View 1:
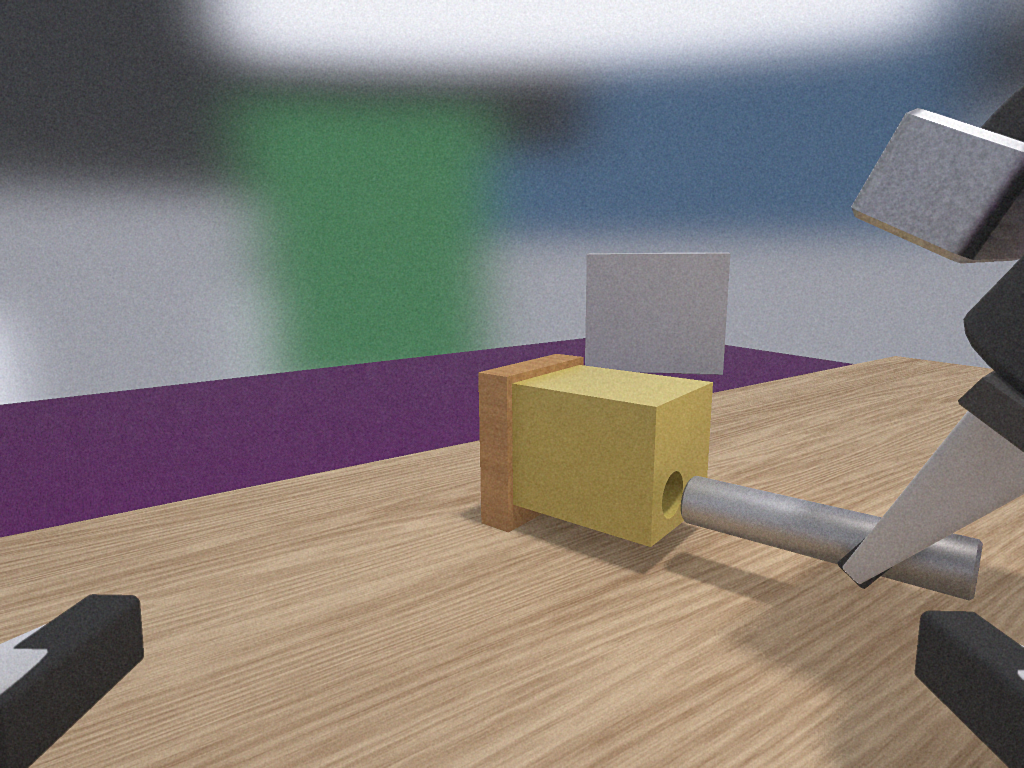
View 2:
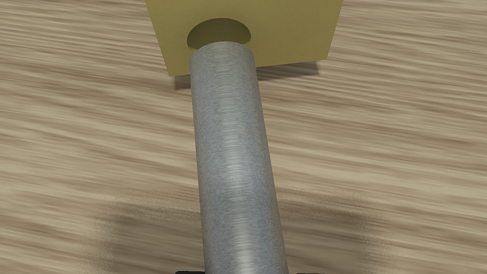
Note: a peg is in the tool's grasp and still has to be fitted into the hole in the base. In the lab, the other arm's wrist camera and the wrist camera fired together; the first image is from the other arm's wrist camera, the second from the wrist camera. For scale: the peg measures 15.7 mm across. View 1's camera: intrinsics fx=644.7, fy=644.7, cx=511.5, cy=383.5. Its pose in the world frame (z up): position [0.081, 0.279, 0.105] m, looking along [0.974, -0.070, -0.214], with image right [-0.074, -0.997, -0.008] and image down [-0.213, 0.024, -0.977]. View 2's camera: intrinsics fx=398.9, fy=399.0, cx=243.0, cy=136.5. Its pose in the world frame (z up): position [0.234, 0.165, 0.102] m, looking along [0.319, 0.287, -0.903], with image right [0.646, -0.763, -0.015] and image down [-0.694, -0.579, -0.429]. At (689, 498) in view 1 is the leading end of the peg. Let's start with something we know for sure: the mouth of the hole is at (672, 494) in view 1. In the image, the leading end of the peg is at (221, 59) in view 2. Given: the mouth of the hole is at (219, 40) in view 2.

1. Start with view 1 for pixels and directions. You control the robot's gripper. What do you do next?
It's lined up and straight, so guide it straight in.
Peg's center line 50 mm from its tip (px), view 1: (859, 541)
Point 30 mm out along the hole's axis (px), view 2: (232, 150)
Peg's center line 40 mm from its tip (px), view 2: (240, 223)
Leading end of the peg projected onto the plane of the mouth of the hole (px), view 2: (219, 40)
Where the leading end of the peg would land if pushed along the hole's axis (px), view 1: (672, 494)
